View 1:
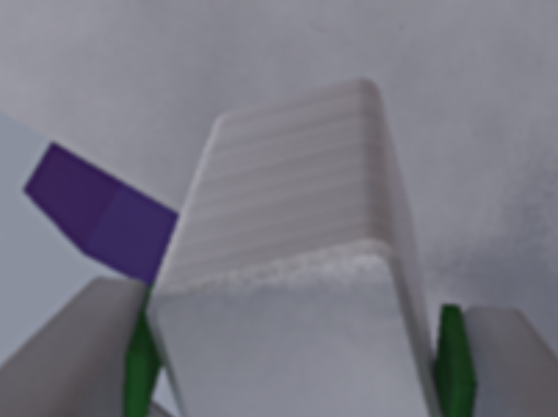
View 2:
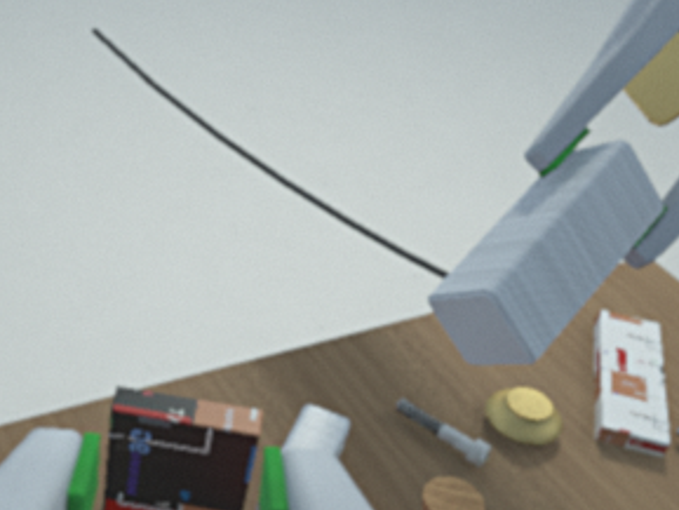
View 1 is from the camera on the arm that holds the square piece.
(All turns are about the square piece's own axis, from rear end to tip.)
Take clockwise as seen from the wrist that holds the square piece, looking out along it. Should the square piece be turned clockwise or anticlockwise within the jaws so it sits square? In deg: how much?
Clockwise, 19 degrees

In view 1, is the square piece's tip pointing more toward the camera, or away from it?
Away
